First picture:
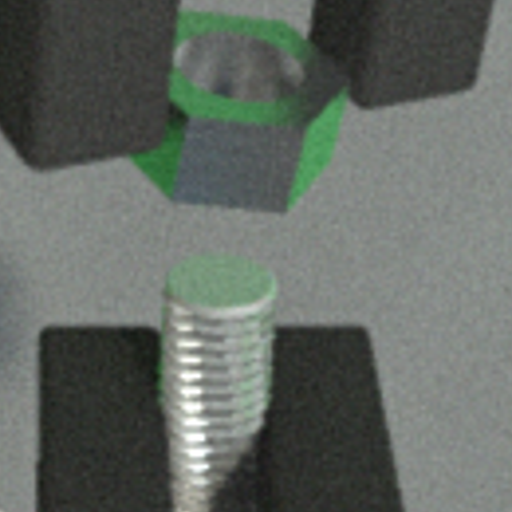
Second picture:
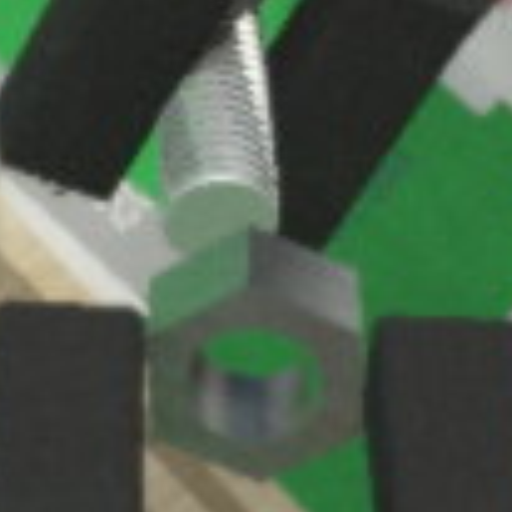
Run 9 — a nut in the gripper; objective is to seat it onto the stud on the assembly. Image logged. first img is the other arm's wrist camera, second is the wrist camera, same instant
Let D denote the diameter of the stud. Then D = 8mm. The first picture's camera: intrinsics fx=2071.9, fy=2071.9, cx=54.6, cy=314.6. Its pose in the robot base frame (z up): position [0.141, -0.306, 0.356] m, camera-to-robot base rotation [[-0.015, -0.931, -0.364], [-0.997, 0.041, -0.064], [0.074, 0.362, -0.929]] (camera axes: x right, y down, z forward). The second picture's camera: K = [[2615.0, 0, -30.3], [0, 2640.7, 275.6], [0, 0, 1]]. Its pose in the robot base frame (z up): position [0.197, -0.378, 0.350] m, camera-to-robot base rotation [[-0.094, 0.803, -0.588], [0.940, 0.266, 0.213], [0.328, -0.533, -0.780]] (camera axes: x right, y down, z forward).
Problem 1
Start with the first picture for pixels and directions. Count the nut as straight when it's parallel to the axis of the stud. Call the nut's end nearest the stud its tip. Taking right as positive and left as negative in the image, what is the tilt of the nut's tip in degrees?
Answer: -9°
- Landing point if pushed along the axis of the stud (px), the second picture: (247, 200)
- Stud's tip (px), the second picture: (220, 222)
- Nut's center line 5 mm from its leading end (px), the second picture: (254, 369)
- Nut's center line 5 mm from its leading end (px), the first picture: (234, 90)
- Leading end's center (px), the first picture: (219, 154)
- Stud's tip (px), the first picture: (219, 280)
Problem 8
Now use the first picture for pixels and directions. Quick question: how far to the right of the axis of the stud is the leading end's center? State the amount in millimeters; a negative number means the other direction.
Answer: -0.5
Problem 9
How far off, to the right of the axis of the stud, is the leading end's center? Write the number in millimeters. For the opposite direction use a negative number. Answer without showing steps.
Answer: -0.5
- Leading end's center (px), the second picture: (256, 321)
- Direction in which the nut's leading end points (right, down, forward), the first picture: [-0.14, 0.77, 0.62]
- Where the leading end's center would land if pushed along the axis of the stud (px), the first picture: (212, 299)
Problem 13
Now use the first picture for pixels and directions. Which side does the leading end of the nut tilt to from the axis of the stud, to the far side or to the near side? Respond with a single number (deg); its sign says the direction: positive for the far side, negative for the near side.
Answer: 5
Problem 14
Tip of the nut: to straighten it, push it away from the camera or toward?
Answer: Toward
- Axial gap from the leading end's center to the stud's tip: 11.3 mm
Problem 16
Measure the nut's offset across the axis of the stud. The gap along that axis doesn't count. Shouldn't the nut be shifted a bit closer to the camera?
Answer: No
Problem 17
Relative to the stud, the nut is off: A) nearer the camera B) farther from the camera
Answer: A
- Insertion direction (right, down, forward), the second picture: [0.03, -0.68, 0.73]
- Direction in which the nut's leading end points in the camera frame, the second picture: [0.11, -0.56, 0.82]
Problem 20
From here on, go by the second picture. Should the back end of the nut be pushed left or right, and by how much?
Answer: Right, 4°
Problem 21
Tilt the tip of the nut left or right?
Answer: Left
